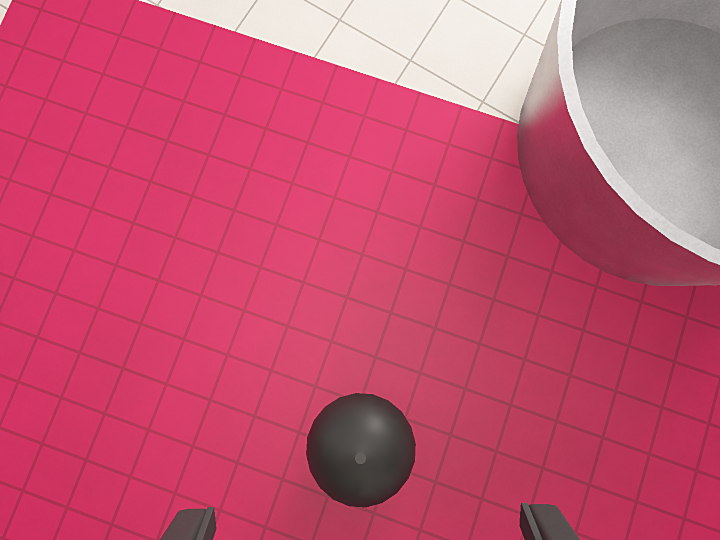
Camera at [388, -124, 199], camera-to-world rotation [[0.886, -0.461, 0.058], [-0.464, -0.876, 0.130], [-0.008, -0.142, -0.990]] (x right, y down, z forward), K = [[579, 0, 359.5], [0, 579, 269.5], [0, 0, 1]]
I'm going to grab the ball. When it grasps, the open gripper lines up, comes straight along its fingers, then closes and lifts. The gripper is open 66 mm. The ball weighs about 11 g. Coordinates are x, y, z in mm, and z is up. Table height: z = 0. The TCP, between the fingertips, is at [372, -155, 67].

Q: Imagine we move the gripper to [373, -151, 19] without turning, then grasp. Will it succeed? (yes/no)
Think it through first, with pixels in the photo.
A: Open fingertips: [252, 457] and [471, 454]
Their height above the table: 19 mm
Way in: clear.
The fingers overlap it by 14 mm from their tips.
Width at the pads: 31 mm
Once gripped, the pads press on it about 10° from head-on.
Weight: about 11 g
Center of mass: [360, 448]
The pads can hold that.
Answer: yes

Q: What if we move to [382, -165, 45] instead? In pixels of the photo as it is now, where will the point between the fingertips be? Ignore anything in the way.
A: [419, 506]

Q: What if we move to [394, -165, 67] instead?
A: [477, 509]

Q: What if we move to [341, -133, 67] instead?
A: [195, 491]

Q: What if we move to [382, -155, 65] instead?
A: [407, 490]

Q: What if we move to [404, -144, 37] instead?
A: [451, 391]

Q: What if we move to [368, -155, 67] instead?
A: [349, 525]
